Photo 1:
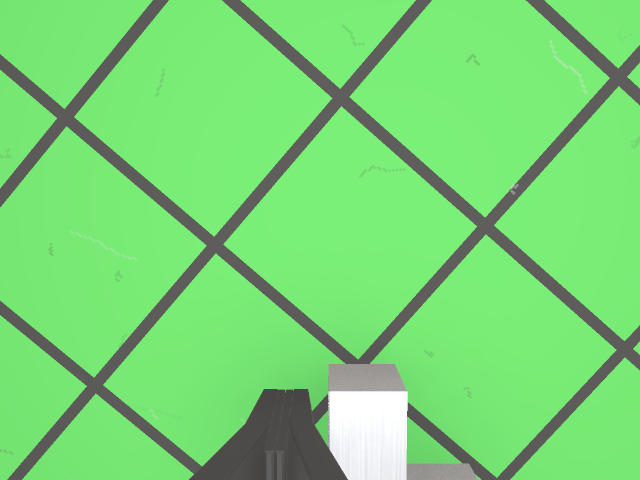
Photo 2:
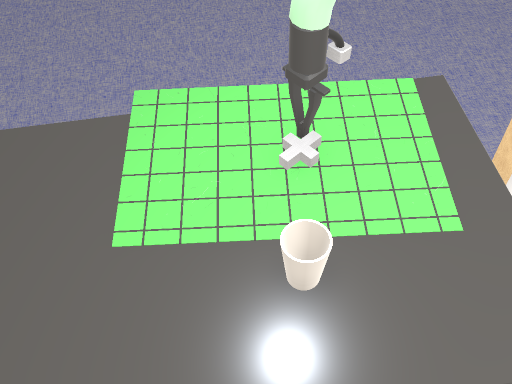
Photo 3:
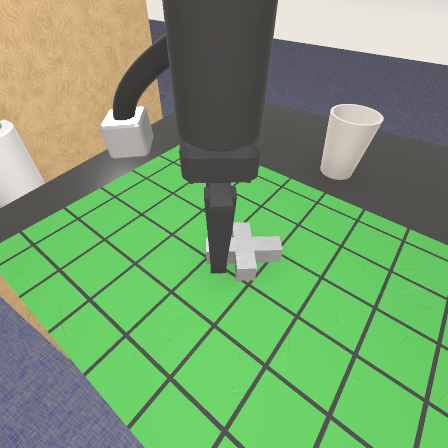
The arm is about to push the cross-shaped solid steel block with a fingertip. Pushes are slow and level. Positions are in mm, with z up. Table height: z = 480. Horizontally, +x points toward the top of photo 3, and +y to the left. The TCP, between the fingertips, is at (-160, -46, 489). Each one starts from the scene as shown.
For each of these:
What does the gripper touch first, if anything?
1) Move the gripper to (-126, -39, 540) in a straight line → The cross-shaped solid steel block
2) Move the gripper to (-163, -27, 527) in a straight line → Nothing
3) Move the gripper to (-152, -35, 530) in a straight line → Nothing
